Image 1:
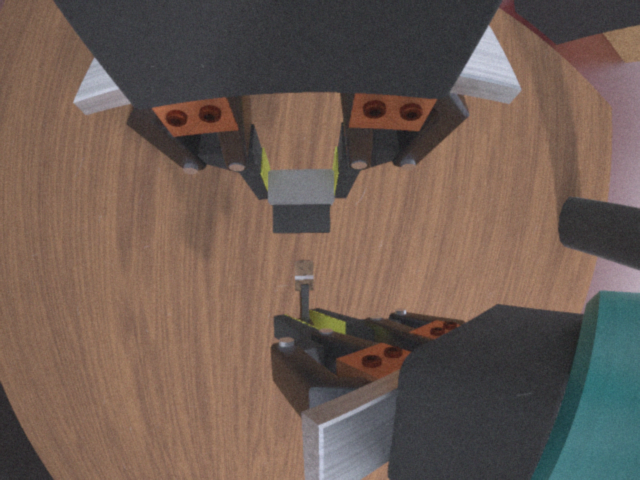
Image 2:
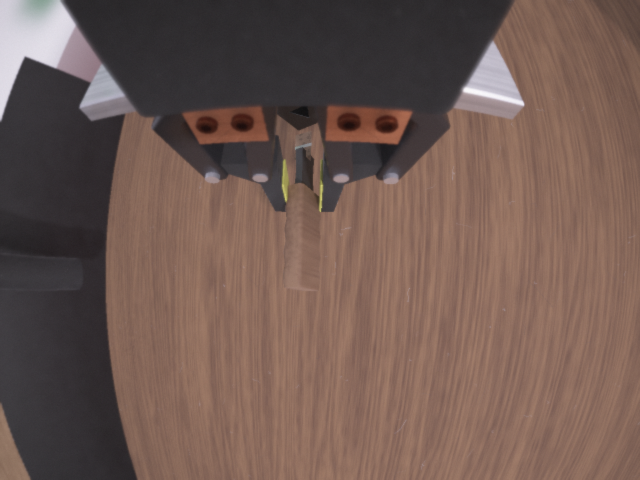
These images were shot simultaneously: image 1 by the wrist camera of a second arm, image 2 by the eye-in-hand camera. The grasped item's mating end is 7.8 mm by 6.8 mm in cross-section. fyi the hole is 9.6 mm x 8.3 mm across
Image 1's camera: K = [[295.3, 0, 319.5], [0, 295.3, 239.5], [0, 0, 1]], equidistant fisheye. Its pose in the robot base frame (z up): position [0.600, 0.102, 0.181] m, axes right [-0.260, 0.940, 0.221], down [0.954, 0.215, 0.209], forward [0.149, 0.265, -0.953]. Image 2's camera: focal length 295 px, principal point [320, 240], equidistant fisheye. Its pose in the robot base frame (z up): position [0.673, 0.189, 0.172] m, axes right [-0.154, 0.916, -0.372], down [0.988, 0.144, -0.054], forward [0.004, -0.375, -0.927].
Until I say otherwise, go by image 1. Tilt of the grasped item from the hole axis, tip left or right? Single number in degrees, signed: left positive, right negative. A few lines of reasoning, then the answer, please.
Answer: Tip at [303, 260]
20 mm back along its center line: [304, 306]
If it were straight, that would be at [304, 306]
The difference has a component of 0.0 px right
At about 2.31 px/mm, that's 0.0 / 2.31 = 0.0 mm
Its back end leans asin(0.0 / 20) = 0° that way
Final answer: 0
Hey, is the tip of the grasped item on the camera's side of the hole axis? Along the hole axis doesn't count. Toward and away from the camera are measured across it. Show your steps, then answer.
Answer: Image 1: tip at [303, 260], hole at [302, 233]
Image 2: tip at [306, 135], hole at [301, 111]
Let g be the gap along the axis, d the offset away from image 1's camera, and s the offset to the right in image 1
s ≈ 0.2 mm
In image 1 it looks 11.5 mm out along the axis: 1.0 g = 11.5
In image 2 it looks 2.3 mm across the axis (right is positive): 0.59 d + 0.8 s = 2.3
Solving: g = 11.5 mm, d = 3.6 mm
Final answer: No
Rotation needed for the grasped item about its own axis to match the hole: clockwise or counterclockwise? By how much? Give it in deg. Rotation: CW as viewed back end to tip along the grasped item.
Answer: Counterclockwise, 8 degrees
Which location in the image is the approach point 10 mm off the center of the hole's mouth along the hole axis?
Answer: [302, 257]
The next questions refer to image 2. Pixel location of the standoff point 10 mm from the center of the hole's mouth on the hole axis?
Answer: [301, 128]
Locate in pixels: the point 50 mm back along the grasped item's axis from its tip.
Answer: [302, 246]
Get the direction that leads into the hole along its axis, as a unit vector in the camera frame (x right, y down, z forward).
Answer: [0.01, -0.97, 0.26]
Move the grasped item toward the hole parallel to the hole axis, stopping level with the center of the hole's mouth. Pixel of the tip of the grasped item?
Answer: [306, 115]
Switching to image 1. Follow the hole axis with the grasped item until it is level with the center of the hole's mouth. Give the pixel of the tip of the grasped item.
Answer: [302, 233]
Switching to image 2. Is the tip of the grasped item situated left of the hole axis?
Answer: No
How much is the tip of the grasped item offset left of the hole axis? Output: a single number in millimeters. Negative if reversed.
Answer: -2.3
